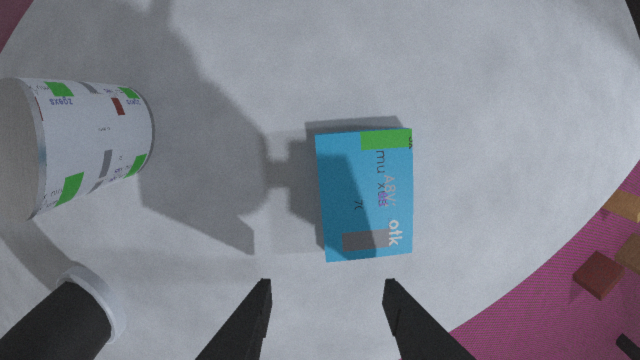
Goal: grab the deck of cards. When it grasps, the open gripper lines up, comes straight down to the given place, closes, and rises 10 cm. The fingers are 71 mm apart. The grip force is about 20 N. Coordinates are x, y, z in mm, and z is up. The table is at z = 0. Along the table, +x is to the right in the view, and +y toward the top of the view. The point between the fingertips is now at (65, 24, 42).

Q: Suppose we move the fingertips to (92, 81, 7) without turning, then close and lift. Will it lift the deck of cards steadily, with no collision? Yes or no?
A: Yes

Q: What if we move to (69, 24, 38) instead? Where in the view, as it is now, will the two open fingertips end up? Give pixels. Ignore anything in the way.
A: (277, 289) and (387, 288)

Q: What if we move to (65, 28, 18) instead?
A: (275, 268) and (376, 269)
